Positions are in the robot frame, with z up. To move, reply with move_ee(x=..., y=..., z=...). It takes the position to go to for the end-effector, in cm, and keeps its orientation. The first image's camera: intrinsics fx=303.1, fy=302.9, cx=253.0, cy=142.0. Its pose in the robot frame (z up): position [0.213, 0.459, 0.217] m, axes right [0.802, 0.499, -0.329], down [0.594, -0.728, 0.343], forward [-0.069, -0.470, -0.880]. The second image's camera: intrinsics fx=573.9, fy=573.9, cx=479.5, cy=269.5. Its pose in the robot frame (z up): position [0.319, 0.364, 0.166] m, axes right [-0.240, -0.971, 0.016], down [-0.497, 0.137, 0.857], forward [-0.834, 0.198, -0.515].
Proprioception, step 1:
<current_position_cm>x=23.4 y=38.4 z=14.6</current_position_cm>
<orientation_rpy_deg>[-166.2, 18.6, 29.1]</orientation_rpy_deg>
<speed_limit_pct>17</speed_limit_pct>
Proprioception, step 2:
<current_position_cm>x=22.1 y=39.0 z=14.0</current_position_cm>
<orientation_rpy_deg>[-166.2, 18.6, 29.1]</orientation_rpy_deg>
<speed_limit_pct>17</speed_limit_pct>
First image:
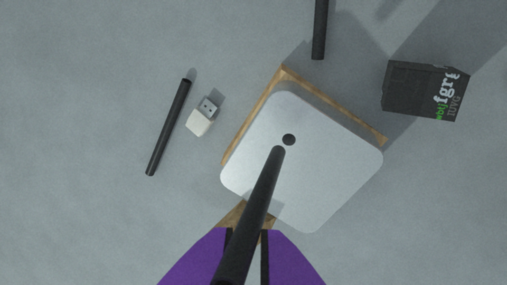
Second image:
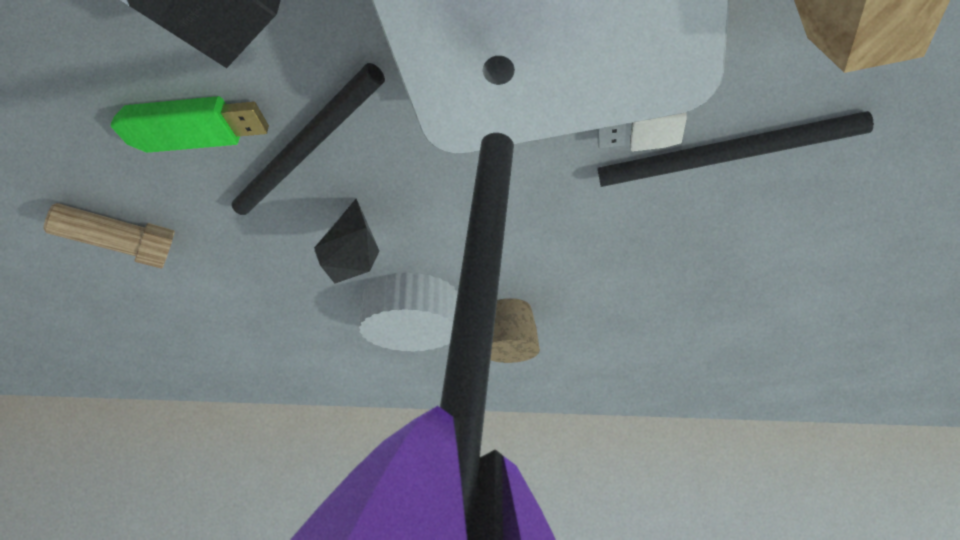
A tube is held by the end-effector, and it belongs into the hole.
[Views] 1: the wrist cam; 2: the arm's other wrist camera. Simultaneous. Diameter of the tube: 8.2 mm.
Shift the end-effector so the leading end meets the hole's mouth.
move_ee(x=22.2, y=38.9, z=11.4)
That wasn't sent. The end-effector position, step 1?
x=23.4 y=38.4 z=14.6
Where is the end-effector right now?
x=22.1 y=39.0 z=14.0
